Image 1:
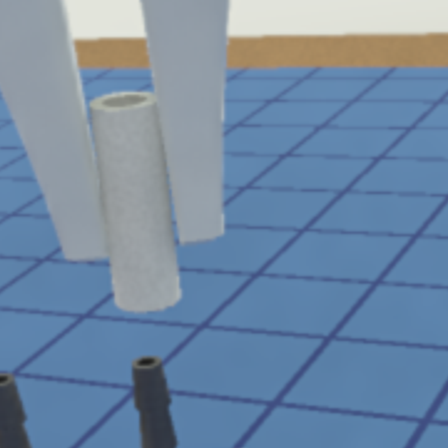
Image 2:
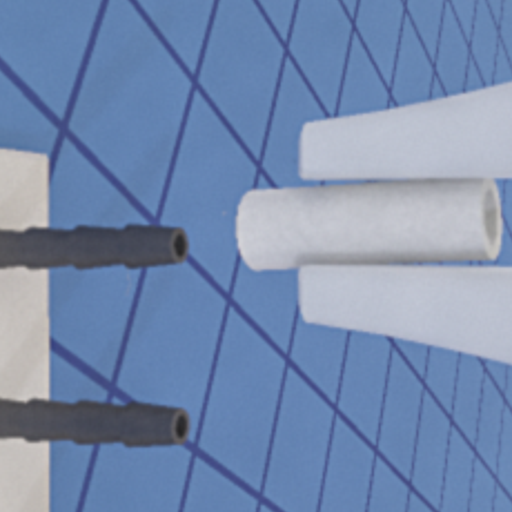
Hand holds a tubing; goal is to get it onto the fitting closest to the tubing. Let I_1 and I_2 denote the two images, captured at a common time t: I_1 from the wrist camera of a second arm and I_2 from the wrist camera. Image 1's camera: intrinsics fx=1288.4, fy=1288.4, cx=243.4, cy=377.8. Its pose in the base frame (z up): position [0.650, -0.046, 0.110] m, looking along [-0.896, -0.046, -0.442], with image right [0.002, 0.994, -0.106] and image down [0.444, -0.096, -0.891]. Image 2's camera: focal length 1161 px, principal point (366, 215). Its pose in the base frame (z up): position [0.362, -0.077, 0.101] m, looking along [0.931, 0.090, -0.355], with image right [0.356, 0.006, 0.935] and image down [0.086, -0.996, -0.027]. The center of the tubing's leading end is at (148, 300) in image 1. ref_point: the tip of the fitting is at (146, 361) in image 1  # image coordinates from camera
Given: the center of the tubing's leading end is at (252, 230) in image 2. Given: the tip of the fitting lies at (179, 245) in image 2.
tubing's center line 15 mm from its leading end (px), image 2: (374, 223)
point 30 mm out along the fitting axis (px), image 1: (114, 160)
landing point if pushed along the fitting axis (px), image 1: (157, 361)

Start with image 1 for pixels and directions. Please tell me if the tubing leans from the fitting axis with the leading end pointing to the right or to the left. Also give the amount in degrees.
2° left
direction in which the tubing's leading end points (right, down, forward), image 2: [-0.94, 0.06, 0.35]

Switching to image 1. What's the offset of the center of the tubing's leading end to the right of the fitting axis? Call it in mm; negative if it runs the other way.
1.6

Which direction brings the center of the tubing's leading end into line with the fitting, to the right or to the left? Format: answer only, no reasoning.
left
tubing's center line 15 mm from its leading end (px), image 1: (135, 198)
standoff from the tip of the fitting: 9.5 mm
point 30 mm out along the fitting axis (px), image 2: (420, 240)

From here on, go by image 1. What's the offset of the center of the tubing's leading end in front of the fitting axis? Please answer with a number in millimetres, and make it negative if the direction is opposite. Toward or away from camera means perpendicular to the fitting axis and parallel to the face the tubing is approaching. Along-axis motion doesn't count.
0.3
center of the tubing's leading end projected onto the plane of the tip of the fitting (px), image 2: (180, 232)

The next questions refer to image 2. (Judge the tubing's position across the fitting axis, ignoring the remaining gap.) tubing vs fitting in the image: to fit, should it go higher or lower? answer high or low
low

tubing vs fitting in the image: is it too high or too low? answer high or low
high

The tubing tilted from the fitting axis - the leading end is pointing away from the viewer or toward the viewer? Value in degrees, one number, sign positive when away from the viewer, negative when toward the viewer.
0
